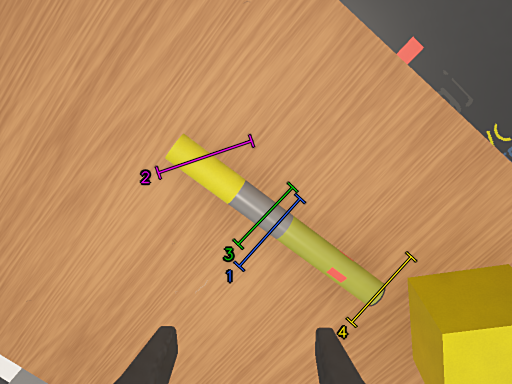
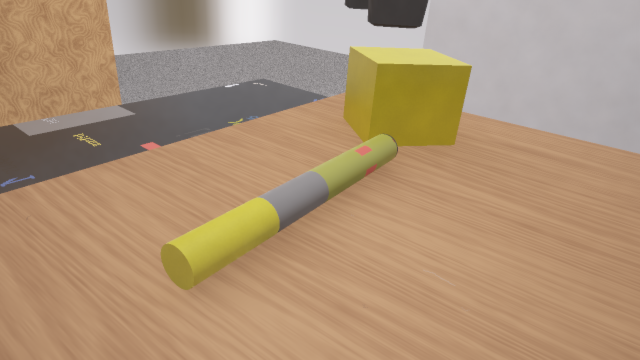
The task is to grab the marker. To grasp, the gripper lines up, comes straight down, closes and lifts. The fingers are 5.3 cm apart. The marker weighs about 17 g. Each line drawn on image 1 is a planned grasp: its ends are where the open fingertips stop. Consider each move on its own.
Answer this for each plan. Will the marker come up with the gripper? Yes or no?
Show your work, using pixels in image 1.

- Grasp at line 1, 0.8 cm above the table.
Open fingertips: (239, 266) and (300, 198)
Way in: clear.
The fingers overlap it by 0.9 cm from their tips.
Width at the pads: 1.5 cm
Once gripped, the pads press on it head-on.
Weight: about 17 g
Center of mass: (279, 223), 0.1 cm horizontally from the middle of where it's gripped
The pads can hold that.
Answer: Yes

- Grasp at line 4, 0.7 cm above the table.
Open fingertips: (351, 322) and (411, 256)
Way in: clear.
The fingers overlap it by 0.9 cm from their tips.
Width at the pads: 1.5 cm
Once gripped, the pads press on it head-on.
Weight: about 17 g
Center of mass: (279, 223), 6.9 cm horizontally from the middle of where it's gripped
The pads can hold that.
Answer: Yes
